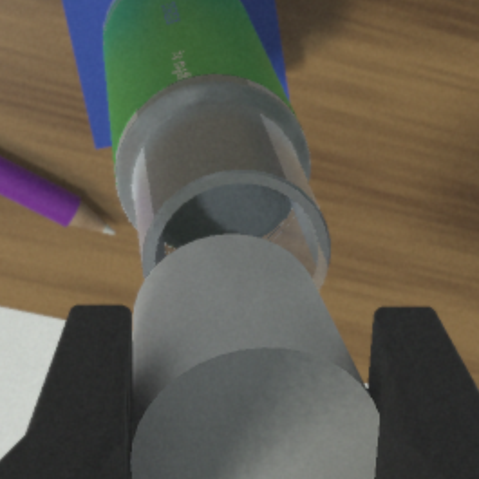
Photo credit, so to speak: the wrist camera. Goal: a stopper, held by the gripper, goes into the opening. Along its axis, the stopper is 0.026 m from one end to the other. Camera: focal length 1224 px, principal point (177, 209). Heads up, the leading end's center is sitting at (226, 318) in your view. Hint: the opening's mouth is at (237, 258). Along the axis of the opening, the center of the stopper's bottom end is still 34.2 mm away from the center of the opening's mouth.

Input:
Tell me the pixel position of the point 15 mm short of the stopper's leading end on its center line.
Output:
(243, 393)
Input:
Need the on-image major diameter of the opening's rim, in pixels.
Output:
164
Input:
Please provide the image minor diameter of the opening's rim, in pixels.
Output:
144
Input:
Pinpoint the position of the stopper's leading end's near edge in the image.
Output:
(205, 237)
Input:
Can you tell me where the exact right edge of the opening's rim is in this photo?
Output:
(316, 238)
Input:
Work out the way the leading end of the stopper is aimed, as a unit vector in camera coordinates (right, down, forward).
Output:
[-0.08, -0.42, 0.90]
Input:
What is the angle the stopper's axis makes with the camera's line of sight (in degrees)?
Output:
31
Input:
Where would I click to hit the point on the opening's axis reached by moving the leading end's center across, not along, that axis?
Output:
(274, 393)
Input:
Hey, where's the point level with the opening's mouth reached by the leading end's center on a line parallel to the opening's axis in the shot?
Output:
(197, 193)
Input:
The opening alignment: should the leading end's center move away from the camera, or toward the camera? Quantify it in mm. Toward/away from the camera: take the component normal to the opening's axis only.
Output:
11.4 mm away
